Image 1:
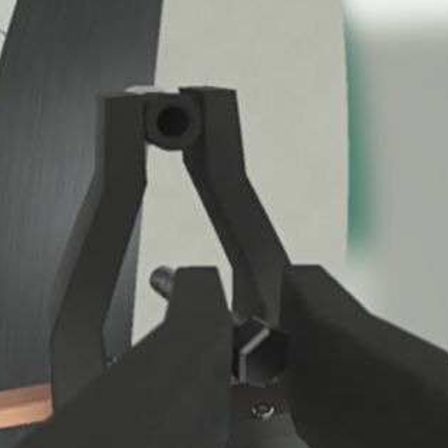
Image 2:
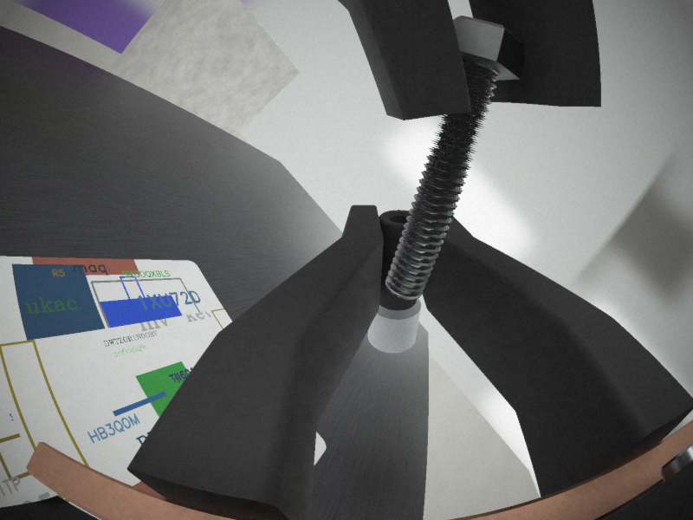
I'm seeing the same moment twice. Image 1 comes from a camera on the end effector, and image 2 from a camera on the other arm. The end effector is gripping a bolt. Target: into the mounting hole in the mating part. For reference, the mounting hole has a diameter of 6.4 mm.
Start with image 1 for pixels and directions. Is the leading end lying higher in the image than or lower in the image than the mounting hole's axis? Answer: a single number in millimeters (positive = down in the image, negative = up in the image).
+32

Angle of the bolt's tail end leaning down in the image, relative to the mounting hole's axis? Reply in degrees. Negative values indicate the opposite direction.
0

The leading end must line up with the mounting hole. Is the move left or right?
right
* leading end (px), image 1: [161, 278]
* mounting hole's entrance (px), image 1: [174, 122]
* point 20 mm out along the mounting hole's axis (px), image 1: [204, 130]
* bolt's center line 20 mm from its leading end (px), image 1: [210, 315]
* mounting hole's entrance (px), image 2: [402, 217]
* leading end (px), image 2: [403, 288]
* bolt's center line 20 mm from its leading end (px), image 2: [449, 157]
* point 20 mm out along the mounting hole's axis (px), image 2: [407, 134]
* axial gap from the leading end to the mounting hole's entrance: 1 mm
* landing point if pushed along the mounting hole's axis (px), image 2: [402, 292]
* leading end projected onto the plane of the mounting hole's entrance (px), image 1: [160, 277]

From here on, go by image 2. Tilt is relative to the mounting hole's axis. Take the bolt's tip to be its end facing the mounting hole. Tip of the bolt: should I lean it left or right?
Right.

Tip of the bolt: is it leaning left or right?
Left.
